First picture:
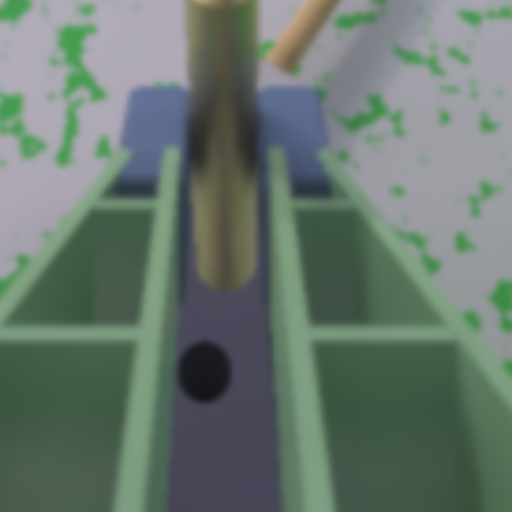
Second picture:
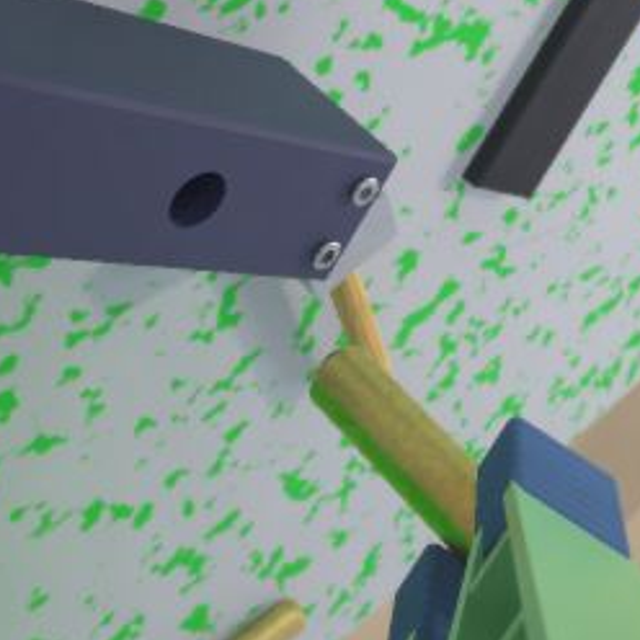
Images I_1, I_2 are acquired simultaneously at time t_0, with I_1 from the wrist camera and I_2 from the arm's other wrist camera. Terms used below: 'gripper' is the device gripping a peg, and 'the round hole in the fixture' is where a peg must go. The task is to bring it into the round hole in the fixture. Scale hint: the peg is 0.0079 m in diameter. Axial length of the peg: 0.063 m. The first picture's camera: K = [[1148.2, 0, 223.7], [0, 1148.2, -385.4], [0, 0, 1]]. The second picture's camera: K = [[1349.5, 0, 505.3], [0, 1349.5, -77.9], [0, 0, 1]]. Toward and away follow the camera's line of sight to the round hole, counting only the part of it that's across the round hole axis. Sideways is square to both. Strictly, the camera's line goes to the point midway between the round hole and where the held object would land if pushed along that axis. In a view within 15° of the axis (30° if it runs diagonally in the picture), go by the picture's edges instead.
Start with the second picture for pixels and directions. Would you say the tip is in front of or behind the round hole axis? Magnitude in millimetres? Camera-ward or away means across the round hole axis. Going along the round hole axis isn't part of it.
3 mm behind
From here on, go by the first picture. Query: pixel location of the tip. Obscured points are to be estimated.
[225, 264]
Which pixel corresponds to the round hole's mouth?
[204, 371]
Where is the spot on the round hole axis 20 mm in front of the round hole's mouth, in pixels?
[203, 310]
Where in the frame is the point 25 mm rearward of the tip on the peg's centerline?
[224, 166]
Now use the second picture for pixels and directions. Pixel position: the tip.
[331, 368]
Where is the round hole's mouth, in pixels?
[197, 200]
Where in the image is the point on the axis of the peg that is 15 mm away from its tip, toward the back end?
[416, 456]
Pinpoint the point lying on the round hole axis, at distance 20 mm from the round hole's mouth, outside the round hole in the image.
[291, 296]
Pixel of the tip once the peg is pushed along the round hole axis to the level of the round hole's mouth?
[194, 223]
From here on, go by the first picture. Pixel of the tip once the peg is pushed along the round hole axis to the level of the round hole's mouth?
[225, 357]
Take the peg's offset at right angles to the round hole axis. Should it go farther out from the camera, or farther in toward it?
Farther in toward the camera, 2 mm.
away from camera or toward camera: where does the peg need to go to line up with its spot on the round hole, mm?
toward camera, 2 mm
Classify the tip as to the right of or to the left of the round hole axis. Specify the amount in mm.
3 mm right
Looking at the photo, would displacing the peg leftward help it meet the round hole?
Yes
